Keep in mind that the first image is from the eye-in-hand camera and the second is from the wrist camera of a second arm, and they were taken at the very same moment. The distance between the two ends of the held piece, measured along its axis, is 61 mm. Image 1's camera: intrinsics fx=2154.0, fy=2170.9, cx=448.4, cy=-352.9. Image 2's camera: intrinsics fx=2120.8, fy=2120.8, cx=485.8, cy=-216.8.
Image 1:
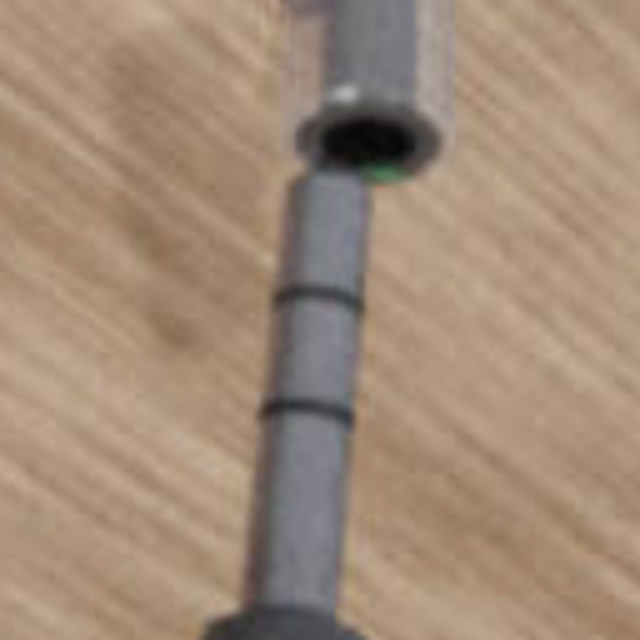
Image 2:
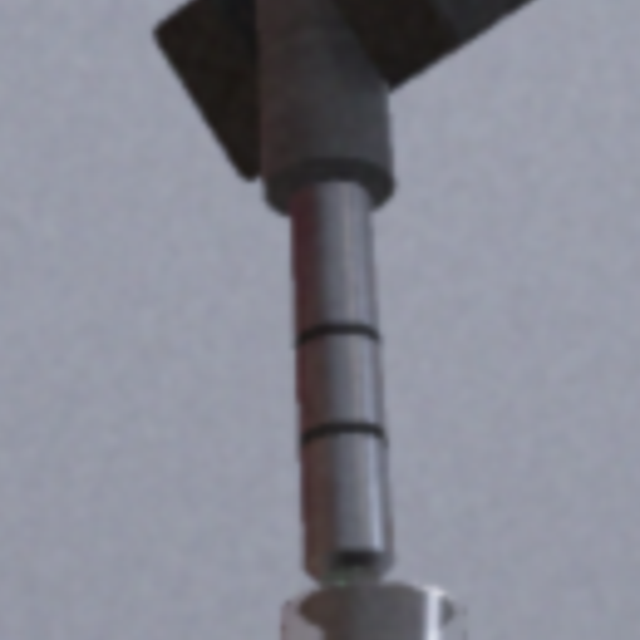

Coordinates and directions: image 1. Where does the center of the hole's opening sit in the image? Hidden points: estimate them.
(368, 142)

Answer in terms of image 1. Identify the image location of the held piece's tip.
(329, 180)

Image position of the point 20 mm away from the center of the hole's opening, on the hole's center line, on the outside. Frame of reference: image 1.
(361, 414)

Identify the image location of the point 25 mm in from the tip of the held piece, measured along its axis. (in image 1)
(293, 551)

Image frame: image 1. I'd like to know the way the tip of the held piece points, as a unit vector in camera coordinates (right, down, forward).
[0.05, -0.77, 0.64]

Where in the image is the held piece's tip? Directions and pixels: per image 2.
(350, 579)

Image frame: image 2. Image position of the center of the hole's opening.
(376, 611)

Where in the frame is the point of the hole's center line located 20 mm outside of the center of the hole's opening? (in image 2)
(388, 334)

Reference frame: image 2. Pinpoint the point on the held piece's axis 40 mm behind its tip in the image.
(323, 80)

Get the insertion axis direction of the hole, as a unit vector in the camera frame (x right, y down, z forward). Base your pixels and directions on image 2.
[-0.01, 0.76, -0.65]

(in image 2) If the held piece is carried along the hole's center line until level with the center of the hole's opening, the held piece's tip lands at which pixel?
(348, 621)

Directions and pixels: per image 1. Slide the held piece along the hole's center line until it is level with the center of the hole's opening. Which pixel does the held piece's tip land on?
(330, 145)

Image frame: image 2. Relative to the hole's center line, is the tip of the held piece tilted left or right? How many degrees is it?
Right, 6°

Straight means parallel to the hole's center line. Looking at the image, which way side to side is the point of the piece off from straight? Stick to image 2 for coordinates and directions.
Right

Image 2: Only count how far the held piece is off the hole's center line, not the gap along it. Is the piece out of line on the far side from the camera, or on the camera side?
On the far side from the camera, 2.0 mm.

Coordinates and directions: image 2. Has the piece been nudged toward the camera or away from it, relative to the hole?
Away from it

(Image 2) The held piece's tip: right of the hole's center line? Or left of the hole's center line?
Left

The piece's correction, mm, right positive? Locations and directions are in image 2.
1.9 mm

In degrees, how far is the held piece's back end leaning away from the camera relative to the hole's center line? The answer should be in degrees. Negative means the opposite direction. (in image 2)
-1

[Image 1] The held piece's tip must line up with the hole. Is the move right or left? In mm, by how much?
Right, 2.7 mm

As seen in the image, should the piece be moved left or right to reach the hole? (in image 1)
Right
